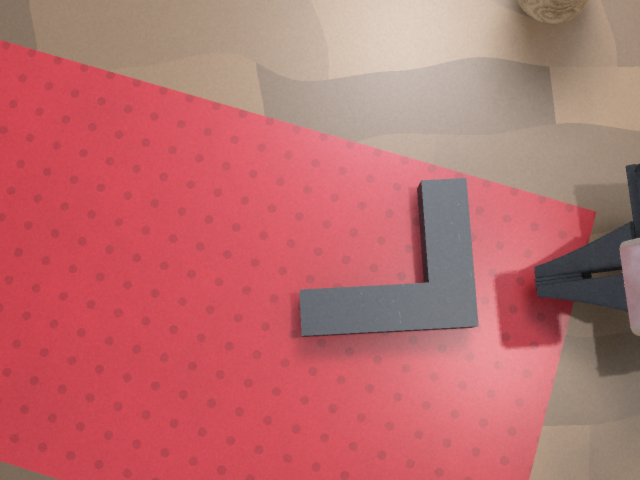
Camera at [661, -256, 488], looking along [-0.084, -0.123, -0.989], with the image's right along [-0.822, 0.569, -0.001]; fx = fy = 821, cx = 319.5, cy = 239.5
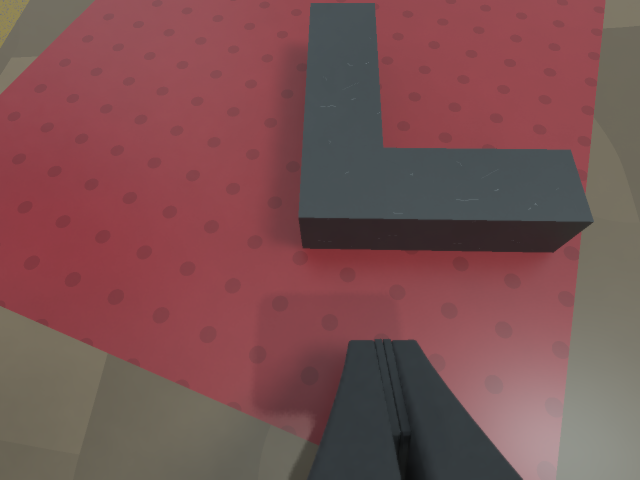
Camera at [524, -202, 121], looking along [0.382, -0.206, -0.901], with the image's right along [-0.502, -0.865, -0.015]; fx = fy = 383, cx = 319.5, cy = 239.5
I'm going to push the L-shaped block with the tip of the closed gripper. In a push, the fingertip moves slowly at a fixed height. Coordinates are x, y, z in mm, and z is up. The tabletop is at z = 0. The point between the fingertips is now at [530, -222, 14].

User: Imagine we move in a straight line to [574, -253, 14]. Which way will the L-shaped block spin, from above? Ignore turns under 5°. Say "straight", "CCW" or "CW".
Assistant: straight

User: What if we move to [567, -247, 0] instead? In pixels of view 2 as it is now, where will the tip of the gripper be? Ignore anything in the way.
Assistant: [374, 237]
